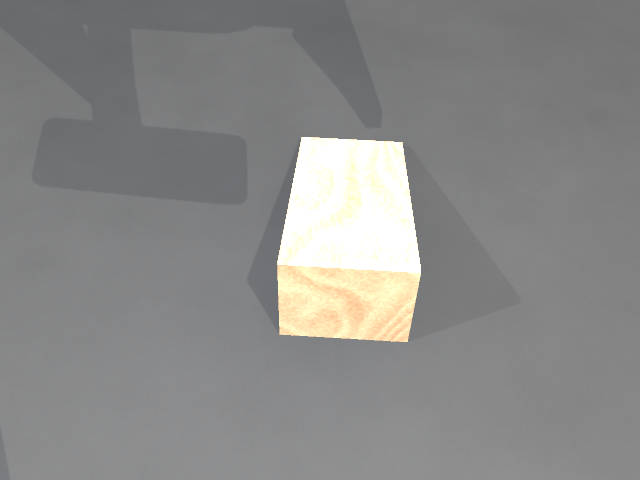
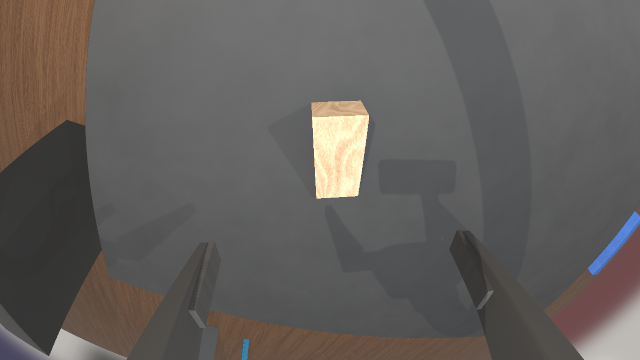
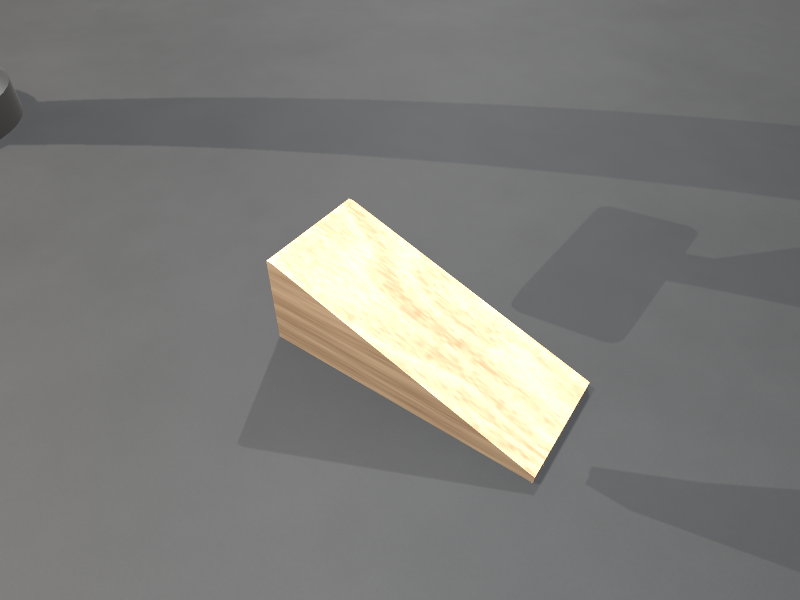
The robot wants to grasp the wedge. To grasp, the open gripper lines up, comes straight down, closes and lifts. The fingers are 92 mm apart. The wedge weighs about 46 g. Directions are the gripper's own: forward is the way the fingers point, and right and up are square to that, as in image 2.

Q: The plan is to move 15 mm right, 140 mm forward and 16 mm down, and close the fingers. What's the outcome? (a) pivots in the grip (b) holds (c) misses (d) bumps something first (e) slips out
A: b

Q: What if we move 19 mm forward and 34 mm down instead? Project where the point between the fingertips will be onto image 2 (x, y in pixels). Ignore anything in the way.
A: [333, 266]

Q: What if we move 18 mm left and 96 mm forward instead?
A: [295, 137]

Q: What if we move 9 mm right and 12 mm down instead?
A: [361, 266]
